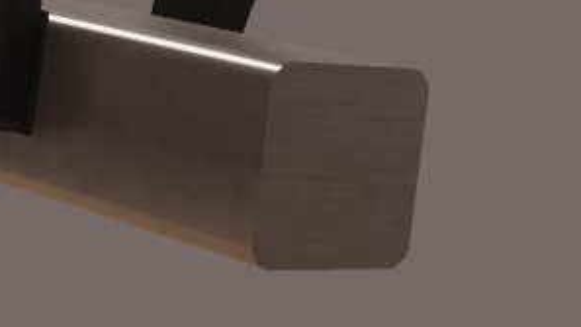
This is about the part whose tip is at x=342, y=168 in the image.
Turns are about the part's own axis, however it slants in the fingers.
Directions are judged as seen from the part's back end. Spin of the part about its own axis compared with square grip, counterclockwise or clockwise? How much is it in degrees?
3° clockwise
